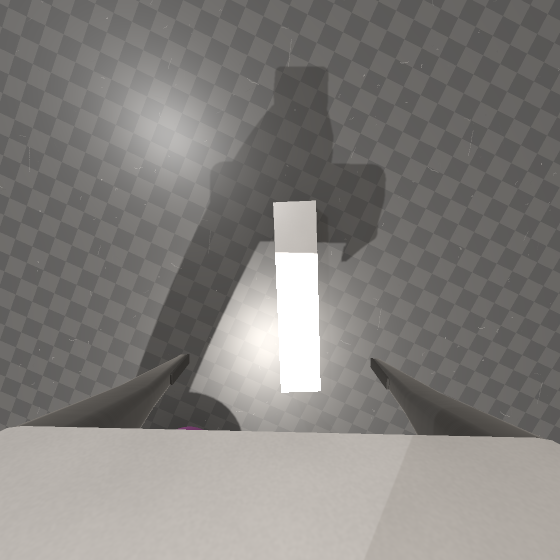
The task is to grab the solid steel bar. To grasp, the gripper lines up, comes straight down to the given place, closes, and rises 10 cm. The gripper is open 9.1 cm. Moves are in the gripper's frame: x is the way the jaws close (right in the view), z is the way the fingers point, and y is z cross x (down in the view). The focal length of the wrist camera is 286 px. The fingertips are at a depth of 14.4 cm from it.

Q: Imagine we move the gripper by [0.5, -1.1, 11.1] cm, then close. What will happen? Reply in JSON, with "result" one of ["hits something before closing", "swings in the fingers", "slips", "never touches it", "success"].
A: {"result": "success"}

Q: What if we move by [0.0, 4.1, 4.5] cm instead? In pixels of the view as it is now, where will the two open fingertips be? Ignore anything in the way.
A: [212, 390] and [346, 393]

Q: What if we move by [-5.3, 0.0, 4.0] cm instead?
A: [127, 332] and [269, 335]
